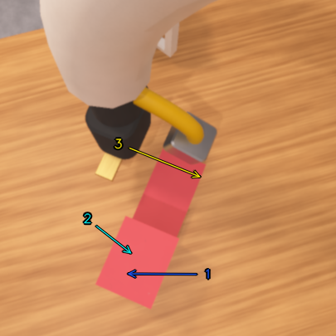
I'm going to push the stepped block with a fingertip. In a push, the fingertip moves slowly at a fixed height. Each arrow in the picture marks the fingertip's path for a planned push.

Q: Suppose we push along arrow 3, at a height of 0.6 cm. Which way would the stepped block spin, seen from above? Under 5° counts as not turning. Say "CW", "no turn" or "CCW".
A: CW
